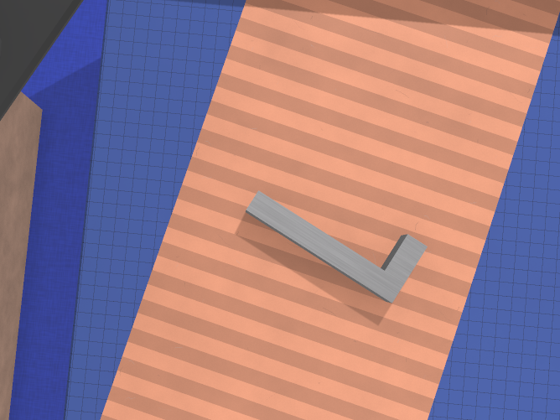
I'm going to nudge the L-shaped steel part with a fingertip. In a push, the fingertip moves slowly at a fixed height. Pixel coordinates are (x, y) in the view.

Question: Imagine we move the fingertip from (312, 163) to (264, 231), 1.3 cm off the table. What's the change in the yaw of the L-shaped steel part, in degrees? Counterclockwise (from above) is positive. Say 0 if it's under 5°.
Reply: 19
